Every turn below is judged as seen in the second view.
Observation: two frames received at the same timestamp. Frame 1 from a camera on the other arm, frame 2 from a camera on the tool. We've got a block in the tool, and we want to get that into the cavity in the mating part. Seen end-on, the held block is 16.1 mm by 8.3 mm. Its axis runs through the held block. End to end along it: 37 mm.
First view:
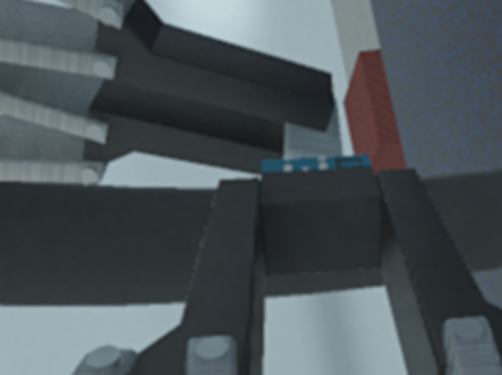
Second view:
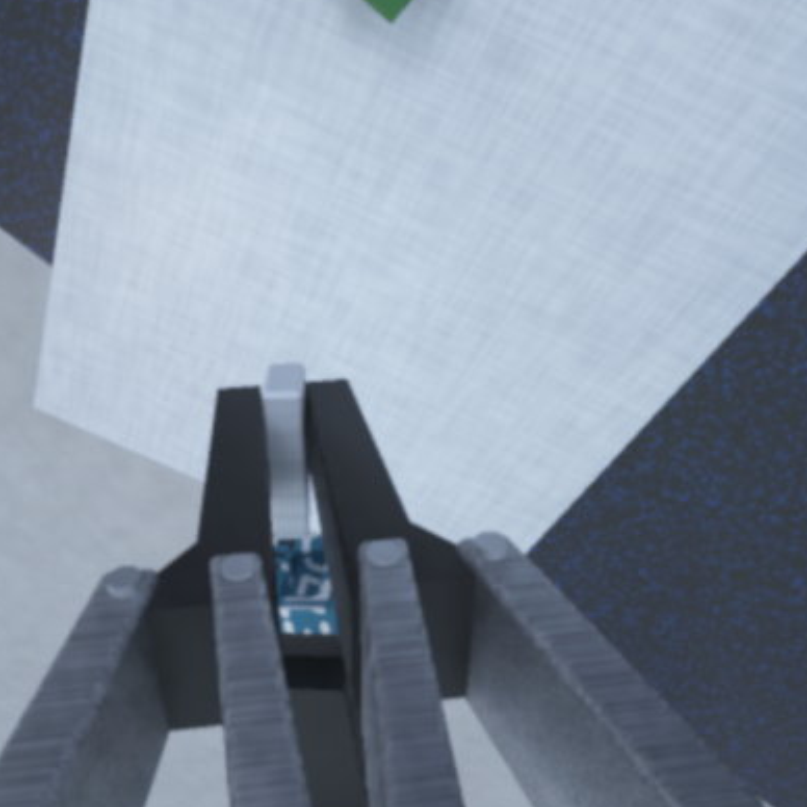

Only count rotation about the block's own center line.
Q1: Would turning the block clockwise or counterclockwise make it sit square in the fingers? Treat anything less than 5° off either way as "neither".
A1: counterclockwise

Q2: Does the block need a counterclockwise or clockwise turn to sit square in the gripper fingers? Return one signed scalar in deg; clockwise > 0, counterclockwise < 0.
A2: -8

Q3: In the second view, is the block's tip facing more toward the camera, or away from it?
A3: away
